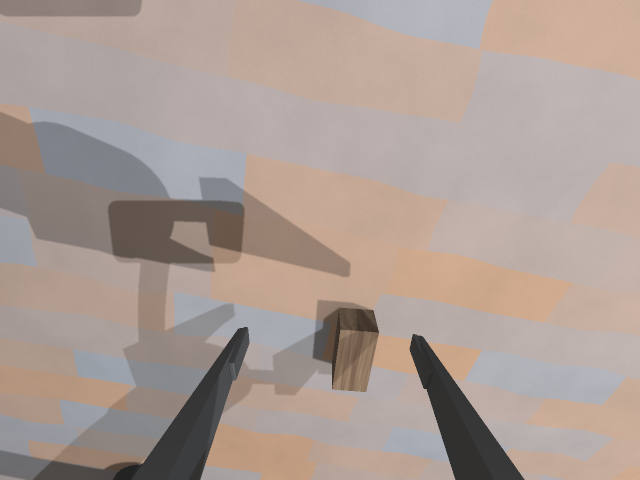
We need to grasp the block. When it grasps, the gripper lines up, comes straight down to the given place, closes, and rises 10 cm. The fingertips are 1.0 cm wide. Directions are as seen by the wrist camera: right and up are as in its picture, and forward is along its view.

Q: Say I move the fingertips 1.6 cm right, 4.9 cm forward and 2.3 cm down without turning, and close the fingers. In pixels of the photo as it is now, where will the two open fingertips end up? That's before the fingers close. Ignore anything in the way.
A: (292, 342) and (409, 347)

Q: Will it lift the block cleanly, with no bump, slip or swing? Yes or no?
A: Yes
